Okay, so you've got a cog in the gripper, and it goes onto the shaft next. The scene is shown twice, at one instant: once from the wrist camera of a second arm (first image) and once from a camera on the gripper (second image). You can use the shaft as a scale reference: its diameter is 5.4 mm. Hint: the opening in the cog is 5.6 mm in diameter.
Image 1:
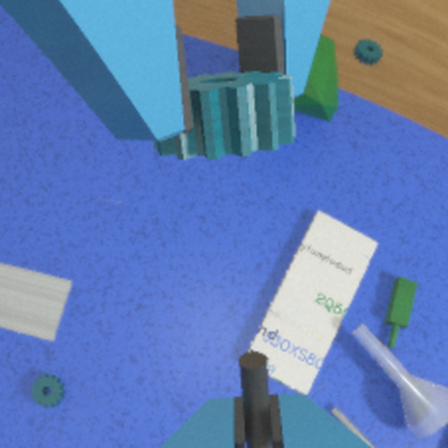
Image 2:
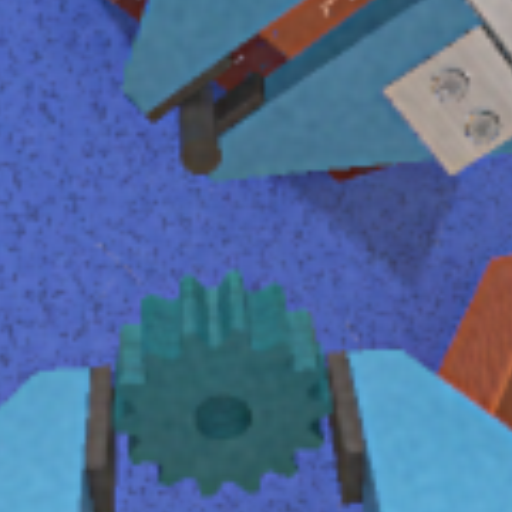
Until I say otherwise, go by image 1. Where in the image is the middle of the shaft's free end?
[253, 359]

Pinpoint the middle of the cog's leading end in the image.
[224, 141]

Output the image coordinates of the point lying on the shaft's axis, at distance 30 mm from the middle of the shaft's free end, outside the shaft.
[241, 209]

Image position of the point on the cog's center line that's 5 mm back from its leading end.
[221, 109]

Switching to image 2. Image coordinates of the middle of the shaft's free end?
[200, 157]

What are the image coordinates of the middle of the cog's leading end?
[218, 357]

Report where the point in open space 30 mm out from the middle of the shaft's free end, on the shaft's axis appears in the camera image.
[212, 281]

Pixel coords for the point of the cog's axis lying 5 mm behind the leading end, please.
[220, 387]

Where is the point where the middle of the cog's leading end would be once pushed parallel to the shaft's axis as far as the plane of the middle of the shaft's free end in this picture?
[202, 170]

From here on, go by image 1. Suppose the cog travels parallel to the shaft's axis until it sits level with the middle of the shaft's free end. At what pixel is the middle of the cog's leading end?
[244, 356]

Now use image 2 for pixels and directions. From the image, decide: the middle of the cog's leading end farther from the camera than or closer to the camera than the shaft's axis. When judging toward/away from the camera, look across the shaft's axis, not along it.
Farther

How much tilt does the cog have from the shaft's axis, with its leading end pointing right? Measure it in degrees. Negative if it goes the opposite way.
0.8

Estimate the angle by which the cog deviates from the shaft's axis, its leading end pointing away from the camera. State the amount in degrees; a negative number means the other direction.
-0.8

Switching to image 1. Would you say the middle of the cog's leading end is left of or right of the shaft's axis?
Left

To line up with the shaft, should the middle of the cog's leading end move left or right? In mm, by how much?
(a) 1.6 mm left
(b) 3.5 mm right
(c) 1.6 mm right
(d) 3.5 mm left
c

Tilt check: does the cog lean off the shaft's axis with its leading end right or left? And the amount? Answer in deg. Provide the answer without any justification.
Right, 0.2 degrees
